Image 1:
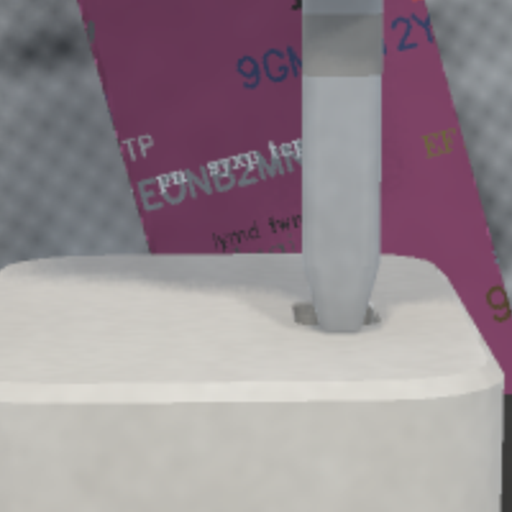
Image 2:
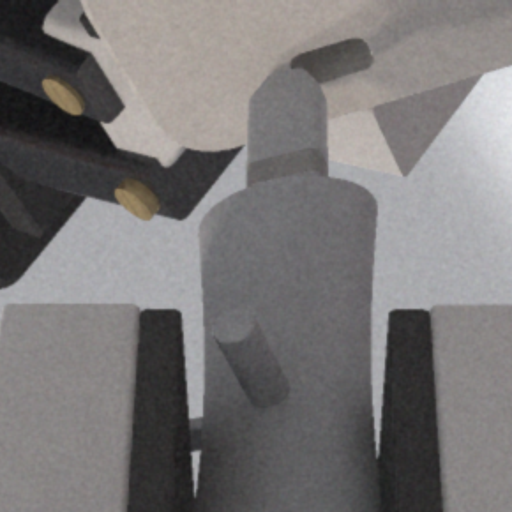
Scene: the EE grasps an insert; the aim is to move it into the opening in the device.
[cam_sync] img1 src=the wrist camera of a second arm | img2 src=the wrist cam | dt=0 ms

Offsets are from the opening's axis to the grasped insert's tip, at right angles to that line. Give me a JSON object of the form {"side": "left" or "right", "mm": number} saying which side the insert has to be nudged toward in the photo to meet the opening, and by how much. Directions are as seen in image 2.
{"side": "right", "mm": 3.3}
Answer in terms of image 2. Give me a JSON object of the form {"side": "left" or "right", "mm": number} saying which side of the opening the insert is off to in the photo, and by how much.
{"side": "left", "mm": 3.3}
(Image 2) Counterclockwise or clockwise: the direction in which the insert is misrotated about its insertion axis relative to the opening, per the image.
clockwise
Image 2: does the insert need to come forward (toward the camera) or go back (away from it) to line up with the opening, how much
forward, 1.3 mm
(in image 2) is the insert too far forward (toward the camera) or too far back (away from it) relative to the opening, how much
too far back, 1.3 mm
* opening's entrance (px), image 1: (335, 312)
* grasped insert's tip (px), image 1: (341, 323)
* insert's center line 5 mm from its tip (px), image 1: (341, 192)
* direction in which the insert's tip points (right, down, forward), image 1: [0.01, 0.96, 0.30]
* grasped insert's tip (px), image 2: (287, 78)
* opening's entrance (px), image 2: (332, 63)
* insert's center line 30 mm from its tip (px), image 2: (286, 393)
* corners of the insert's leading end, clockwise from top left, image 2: (265, 76), (303, 66), (310, 81), (271, 91)
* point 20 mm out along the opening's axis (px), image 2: (336, 262)
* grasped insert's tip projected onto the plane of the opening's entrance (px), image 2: (287, 77)
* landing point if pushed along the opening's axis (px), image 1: (341, 327)
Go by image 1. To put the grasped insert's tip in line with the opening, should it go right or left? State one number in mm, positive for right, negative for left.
-0.2
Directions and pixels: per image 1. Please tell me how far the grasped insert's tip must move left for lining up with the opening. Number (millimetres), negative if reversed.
0.2
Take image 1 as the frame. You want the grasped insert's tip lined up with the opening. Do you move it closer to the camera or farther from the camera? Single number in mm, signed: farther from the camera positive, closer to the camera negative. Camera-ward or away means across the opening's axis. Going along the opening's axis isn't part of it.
3.6
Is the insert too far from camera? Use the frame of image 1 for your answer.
No
